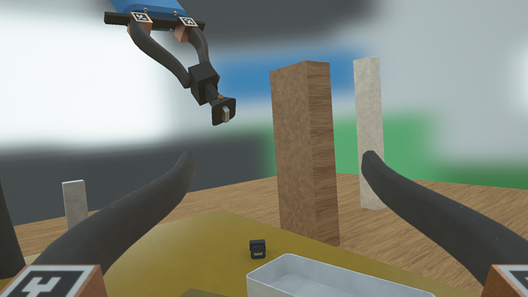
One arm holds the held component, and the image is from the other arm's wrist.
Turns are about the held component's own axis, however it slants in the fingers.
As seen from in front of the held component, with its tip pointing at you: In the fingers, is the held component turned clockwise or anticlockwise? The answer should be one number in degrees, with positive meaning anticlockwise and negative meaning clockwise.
22
